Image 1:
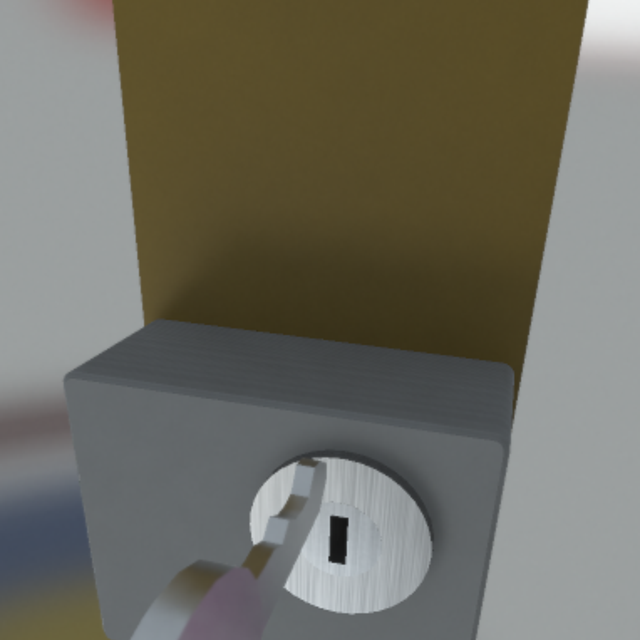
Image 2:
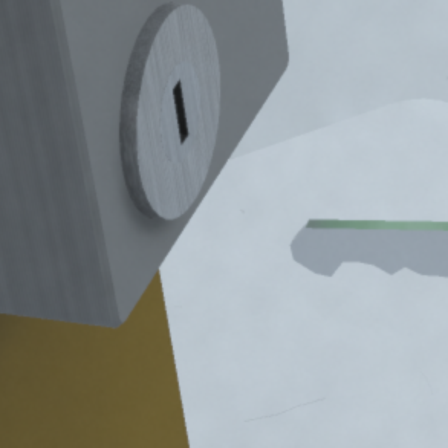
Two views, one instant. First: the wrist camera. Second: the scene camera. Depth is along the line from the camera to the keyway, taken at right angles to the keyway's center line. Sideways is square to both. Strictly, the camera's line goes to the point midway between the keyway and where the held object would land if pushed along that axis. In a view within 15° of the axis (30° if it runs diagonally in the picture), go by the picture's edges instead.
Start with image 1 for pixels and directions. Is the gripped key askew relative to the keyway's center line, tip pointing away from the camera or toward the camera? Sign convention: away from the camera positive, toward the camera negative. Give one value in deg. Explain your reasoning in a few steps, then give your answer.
If it were straight, the gripped key would be seen about 33° from end-on
It's seen about 39° from end-on
Its back end leans 39 - 33 = 6° away from the camera, so its tip points toward the camera
Final answer: -6

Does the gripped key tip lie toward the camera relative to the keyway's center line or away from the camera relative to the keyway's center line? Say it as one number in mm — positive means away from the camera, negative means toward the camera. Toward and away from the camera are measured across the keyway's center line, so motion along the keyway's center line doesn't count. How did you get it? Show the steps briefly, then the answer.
Image 1: tip at [318, 469], keyway at [338, 540]
Image 2: tip at [293, 248], keyway at [180, 112]
Let g be the gap along the axis, d the offset away from image 1's camera, and s the offset to the right in image 1
s ≈ -7.2 mm
In image 1 it looks -7.4 mm out along the axis: 0.62 g + 0.79 d + 0.04 s = -7.4
In image 2 it looks 18.6 mm out along the axis: 0.93 g - 0.1 d - 0.36 s = 18.6
Solving: g = 15.0 mm, d = -20.8 mm
Final answer: -20.8
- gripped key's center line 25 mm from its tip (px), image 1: [247, 607]
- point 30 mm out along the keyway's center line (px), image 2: [377, 133]
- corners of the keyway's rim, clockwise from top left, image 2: [179, 78], [188, 134], [180, 145], [172, 89]
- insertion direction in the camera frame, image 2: [-0.97, -0.12, 0.19]
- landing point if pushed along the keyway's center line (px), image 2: [199, 236]
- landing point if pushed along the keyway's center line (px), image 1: [345, 422]

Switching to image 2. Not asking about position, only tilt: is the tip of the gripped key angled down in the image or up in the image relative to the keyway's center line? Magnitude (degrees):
down, 5°

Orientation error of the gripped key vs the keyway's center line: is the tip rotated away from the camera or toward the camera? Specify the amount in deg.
away, 3°

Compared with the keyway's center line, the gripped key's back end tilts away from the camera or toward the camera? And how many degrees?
toward, 3°
